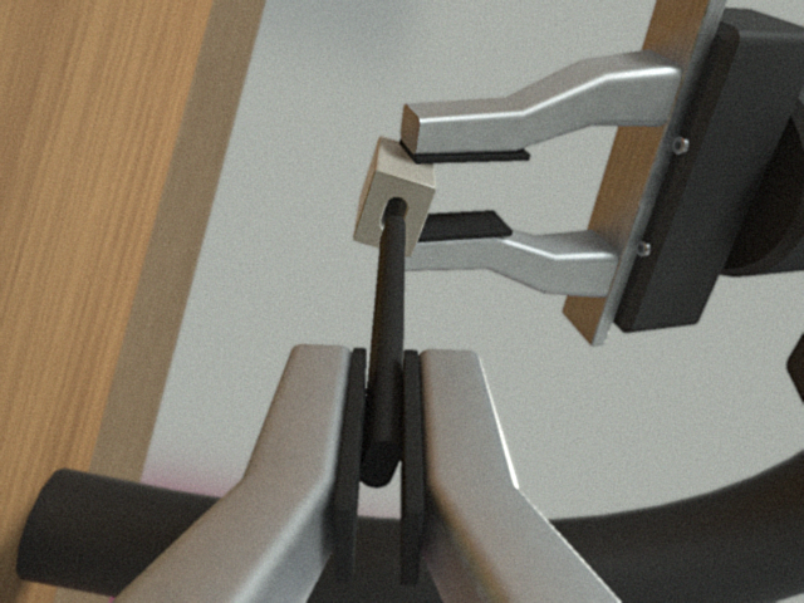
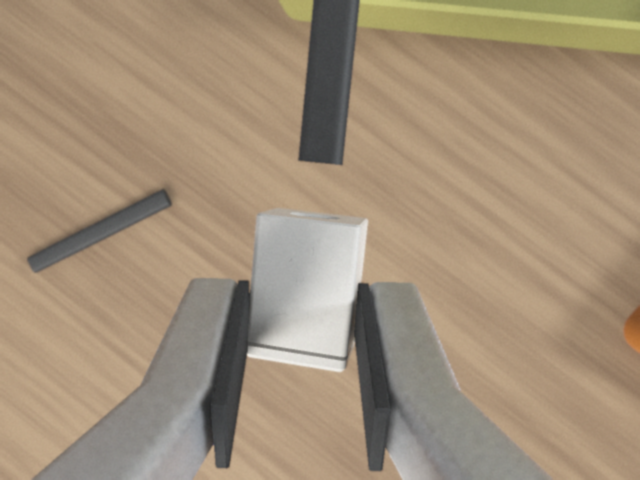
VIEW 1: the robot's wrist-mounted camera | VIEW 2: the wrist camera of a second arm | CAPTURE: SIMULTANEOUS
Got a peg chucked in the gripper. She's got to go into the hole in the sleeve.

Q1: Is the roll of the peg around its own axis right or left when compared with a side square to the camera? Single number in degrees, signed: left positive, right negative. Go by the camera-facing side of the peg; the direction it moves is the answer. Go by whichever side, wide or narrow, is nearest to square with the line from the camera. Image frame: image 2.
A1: 10

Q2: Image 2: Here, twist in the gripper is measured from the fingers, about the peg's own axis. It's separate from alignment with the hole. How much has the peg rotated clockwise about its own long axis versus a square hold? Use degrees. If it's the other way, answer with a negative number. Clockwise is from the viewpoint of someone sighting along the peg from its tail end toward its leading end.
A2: 16

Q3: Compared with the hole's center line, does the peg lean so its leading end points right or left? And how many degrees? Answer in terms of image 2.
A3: 0 degrees

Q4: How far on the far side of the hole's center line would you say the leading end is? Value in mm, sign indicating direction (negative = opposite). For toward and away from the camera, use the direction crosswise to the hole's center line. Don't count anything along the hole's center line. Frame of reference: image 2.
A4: 0.1

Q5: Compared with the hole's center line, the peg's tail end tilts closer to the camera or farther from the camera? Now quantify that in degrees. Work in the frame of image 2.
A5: 0 degrees

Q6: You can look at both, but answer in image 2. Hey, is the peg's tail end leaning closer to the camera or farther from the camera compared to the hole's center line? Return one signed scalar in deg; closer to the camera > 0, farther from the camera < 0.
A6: 0

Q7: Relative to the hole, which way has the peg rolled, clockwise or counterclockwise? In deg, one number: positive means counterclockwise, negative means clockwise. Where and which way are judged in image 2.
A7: 0
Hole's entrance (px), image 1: [393, 215]
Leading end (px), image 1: [392, 232]
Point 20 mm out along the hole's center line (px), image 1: [392, 250]
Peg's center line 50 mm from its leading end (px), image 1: [386, 352]
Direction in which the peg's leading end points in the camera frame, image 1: [0.02, -0.48, 0.88]
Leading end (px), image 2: [320, 163]
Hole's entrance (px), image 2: [315, 215]
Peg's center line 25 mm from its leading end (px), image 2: [333, 34]
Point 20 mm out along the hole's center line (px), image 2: [324, 115]
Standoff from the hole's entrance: 10.6 mm
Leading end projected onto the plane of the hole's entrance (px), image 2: [315, 215]
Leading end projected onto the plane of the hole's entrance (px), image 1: [393, 215]
